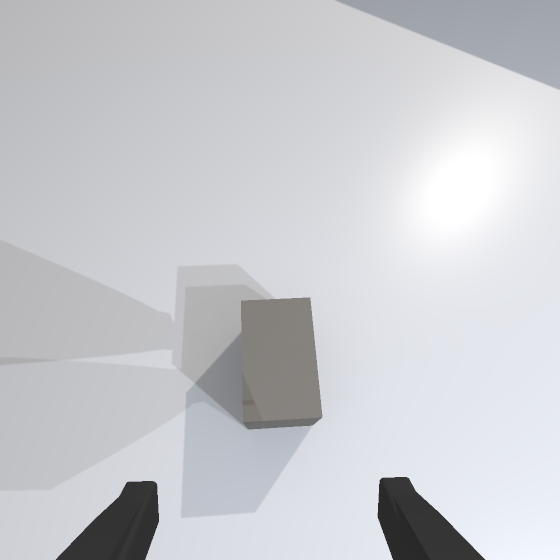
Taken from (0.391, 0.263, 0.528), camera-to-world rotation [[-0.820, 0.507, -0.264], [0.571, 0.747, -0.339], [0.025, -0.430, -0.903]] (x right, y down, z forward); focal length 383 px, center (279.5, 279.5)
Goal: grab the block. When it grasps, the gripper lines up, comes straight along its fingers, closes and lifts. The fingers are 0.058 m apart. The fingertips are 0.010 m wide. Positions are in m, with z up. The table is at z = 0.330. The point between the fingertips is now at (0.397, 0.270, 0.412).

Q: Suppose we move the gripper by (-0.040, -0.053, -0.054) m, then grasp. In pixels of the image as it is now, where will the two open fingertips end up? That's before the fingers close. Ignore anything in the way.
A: (213, 326) and (337, 325)

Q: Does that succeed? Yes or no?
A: Yes
